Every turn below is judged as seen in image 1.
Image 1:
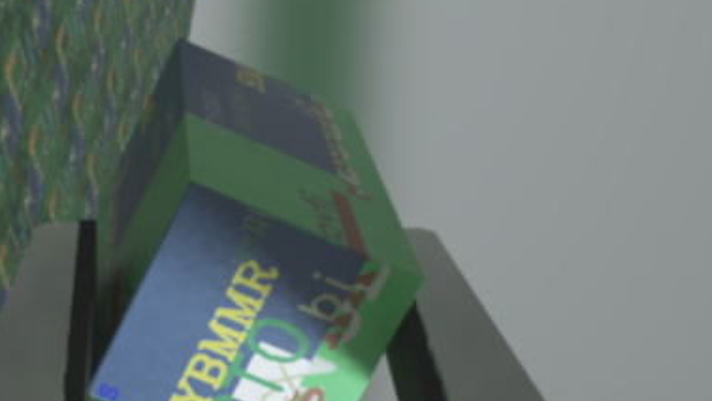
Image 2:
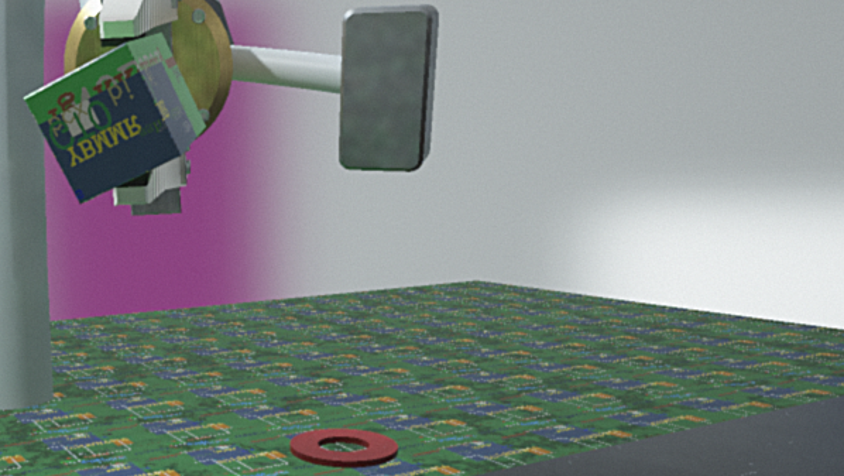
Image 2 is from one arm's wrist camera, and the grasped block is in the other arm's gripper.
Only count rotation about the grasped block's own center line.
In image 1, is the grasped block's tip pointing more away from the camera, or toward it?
Away
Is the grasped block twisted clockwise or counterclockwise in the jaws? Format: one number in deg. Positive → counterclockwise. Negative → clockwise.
-24
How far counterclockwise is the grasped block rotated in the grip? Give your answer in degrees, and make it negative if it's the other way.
-24
